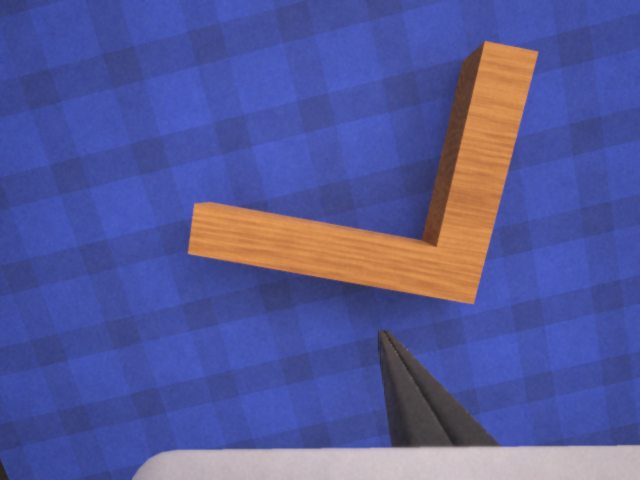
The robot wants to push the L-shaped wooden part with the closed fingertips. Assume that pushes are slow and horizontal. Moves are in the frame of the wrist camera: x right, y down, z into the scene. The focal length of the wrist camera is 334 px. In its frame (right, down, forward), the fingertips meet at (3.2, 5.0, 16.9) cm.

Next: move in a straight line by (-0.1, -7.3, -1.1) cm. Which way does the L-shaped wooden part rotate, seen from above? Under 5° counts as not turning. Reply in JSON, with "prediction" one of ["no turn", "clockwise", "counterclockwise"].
{"prediction": "no turn"}

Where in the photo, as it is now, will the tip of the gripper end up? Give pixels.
(384, 190)
